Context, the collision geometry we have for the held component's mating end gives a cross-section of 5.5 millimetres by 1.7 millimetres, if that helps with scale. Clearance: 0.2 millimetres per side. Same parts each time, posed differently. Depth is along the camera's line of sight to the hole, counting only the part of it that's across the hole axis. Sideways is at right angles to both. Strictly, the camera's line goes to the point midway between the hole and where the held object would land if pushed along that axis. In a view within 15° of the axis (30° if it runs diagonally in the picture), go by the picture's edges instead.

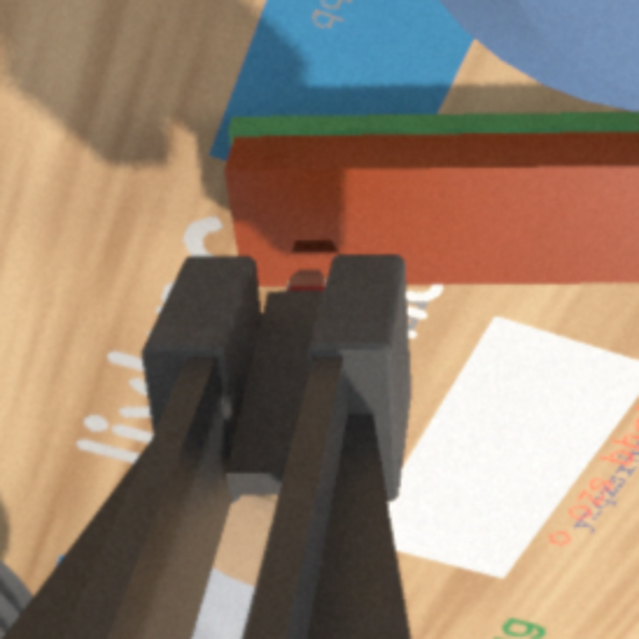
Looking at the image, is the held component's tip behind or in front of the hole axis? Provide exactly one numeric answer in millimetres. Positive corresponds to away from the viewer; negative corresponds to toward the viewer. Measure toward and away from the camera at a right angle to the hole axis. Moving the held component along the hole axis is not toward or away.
-0.1
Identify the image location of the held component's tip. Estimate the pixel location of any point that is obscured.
(309, 273)
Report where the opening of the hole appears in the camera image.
(314, 246)

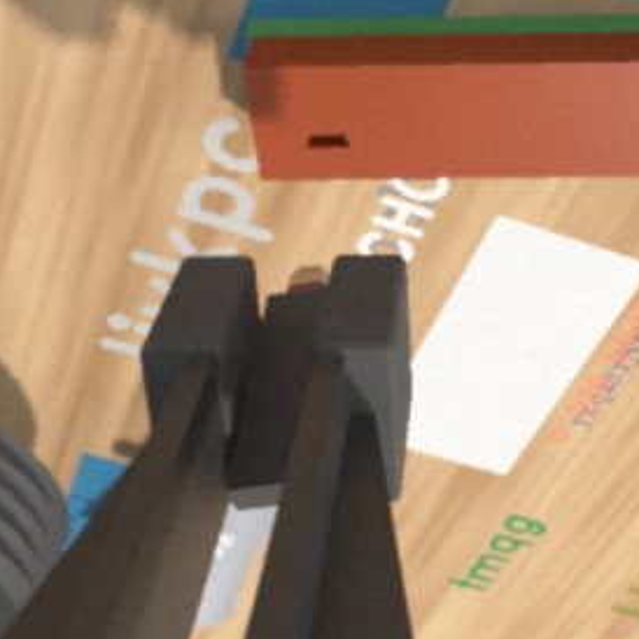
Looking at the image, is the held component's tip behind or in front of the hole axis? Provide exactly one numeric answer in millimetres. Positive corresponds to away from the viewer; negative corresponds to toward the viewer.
3.6
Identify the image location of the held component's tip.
(310, 269)
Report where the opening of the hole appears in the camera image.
(327, 141)

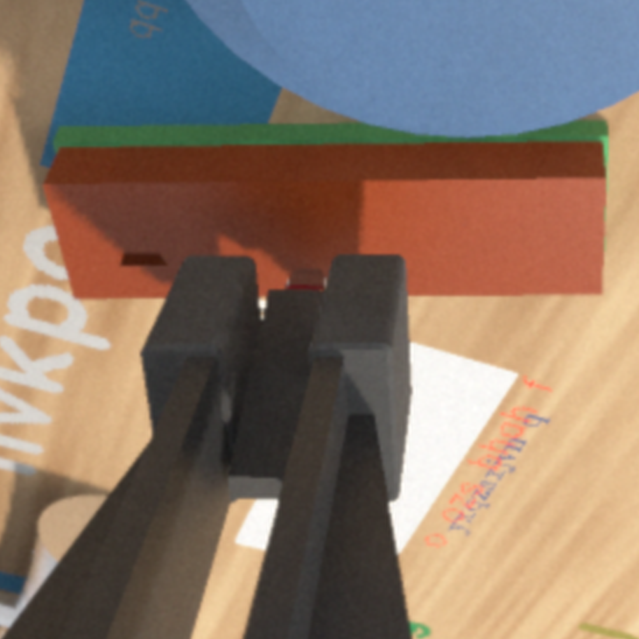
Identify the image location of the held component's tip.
(309, 271)
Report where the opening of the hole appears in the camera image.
(142, 259)

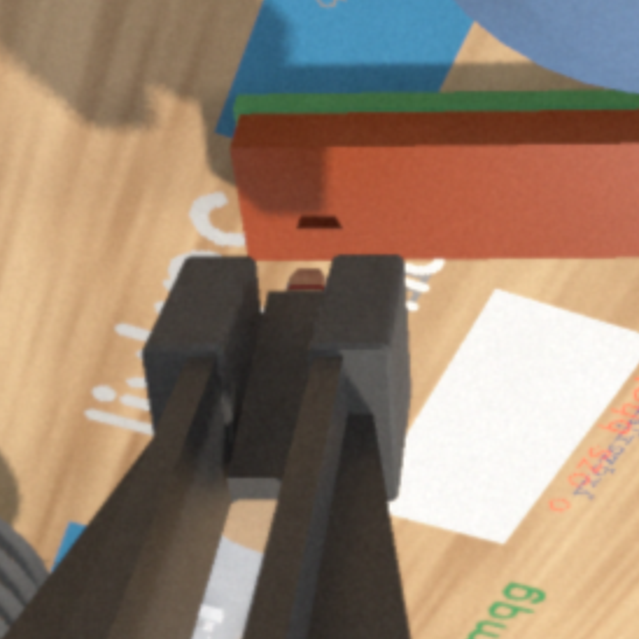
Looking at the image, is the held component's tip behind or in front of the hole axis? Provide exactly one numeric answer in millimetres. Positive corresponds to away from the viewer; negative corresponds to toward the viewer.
0.0
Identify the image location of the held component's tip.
(309, 271)
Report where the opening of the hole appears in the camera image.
(318, 222)

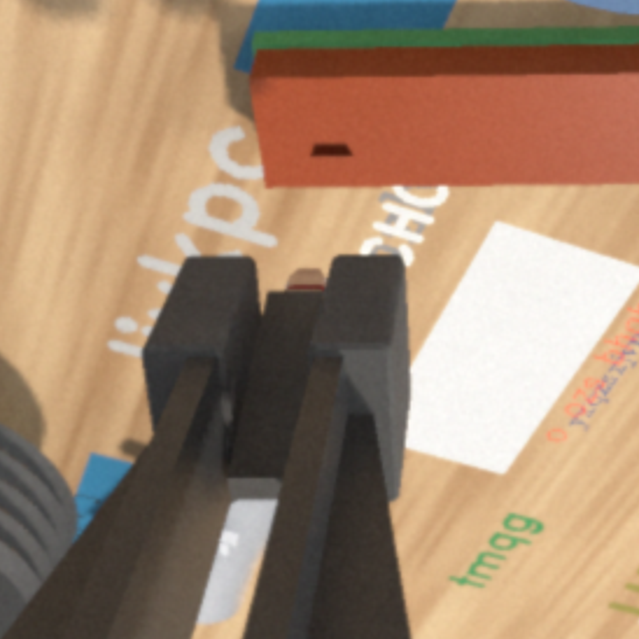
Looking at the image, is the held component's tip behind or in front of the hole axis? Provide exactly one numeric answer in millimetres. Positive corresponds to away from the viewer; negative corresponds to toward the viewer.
0.1
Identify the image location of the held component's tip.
(309, 271)
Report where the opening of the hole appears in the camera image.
(330, 150)

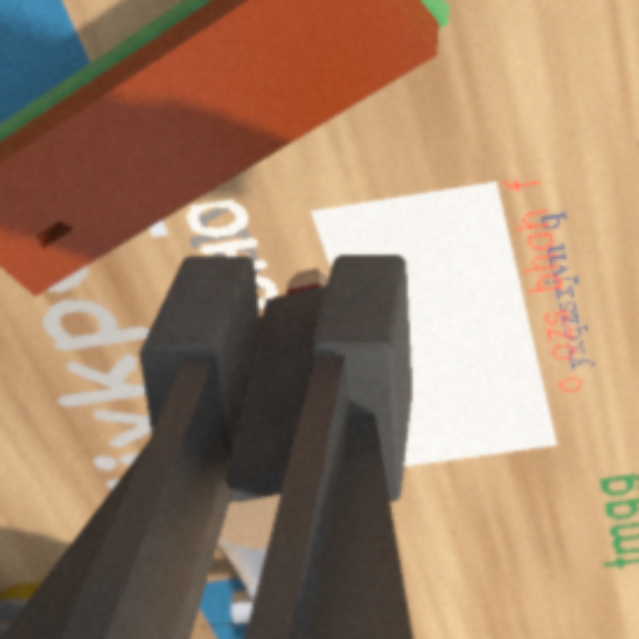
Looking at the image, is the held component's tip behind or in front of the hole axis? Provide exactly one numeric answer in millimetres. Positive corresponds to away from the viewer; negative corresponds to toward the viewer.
-13.9
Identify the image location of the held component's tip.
(308, 273)
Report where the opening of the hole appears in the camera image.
(52, 234)

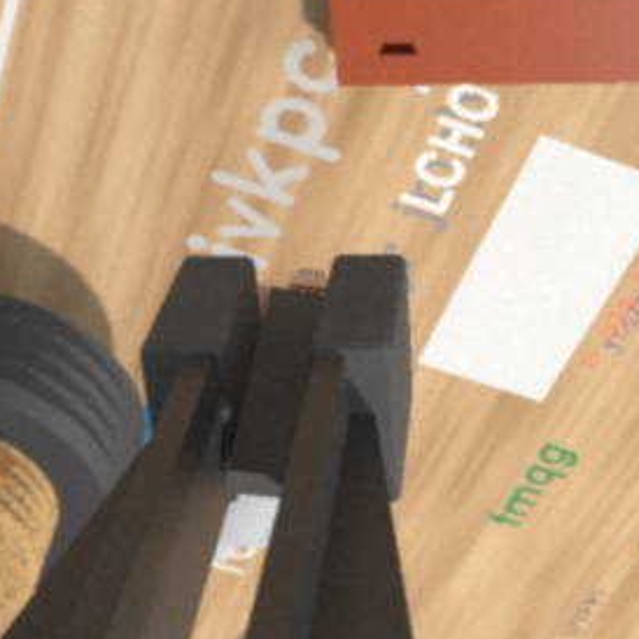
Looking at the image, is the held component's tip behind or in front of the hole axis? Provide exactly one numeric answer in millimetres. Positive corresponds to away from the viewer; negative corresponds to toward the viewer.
5.8
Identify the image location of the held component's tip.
(311, 272)
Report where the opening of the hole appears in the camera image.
(397, 49)

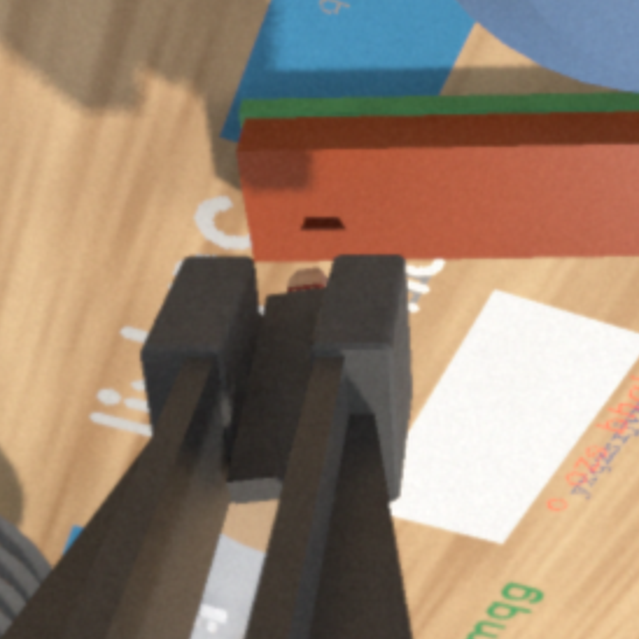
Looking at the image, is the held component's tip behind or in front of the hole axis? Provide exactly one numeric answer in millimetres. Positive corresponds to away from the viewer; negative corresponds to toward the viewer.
-2.4
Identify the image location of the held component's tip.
(309, 271)
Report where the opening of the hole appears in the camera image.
(322, 223)
